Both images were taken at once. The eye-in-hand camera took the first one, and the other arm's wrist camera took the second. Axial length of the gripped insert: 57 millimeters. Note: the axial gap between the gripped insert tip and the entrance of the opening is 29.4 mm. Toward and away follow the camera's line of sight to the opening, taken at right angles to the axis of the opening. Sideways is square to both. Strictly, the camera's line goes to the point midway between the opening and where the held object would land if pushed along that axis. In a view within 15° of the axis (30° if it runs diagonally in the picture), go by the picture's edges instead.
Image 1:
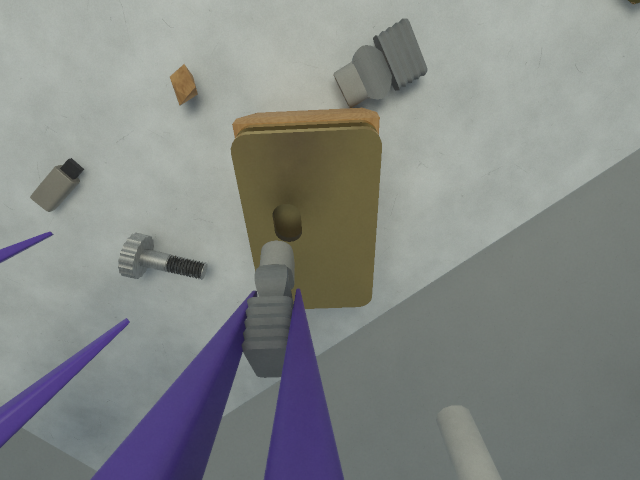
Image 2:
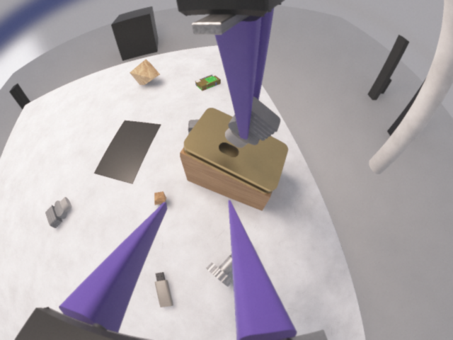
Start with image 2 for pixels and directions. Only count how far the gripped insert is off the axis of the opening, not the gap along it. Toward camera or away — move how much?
3 mm away from the camera.
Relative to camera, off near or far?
Near
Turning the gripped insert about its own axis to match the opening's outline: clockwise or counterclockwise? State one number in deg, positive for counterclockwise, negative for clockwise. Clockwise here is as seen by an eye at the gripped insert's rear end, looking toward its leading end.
0
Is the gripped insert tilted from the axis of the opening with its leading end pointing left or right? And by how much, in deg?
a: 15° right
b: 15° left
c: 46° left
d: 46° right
b
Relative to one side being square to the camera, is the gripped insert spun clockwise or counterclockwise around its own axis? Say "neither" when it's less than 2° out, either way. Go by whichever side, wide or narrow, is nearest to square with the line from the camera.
counterclockwise
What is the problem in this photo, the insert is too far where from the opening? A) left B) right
B
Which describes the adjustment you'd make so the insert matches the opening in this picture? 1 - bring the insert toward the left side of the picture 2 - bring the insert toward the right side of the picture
1
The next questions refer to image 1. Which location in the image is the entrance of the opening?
(287, 223)
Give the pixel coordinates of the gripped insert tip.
(278, 255)
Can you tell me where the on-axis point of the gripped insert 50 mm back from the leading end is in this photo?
(272, 347)
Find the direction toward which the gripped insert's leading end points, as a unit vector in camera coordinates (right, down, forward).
[-0.03, -0.78, 0.63]
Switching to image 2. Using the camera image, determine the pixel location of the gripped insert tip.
(234, 138)
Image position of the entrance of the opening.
(228, 149)
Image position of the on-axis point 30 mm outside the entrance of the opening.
(234, 136)
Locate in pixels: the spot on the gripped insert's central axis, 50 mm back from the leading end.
(260, 116)
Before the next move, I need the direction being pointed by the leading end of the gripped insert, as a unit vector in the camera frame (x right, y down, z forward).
[-0.43, 0.28, 0.86]
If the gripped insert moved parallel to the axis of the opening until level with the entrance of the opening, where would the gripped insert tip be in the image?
(228, 151)
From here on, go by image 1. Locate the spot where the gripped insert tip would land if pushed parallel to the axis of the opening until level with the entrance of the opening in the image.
(283, 225)
